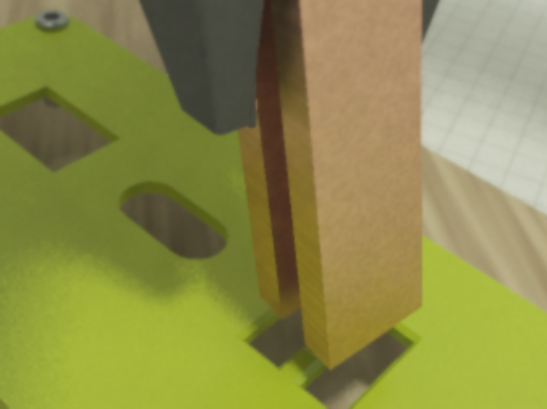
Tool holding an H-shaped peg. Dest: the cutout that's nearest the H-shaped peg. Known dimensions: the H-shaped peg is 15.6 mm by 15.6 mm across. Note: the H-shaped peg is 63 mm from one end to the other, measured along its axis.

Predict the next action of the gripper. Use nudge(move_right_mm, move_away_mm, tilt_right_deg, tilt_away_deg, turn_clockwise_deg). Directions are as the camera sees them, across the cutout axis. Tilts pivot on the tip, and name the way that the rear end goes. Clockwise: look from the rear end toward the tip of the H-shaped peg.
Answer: nudge(-0.6, -0.7, 9, 2, -12)

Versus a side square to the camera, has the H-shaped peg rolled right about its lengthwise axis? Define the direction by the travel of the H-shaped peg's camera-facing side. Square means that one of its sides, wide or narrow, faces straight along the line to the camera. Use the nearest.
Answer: yes

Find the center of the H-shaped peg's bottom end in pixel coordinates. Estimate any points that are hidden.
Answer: (340, 304)

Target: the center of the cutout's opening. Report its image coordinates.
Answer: (330, 336)

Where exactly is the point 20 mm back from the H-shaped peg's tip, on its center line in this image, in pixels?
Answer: (332, 191)

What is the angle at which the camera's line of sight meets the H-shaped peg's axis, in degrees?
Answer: 42.0

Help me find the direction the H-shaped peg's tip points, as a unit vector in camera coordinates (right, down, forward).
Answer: [0.07, 0.86, 0.50]

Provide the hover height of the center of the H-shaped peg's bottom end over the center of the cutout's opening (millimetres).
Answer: 5.6

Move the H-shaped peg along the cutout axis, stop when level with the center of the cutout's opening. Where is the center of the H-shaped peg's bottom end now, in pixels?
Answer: (335, 333)
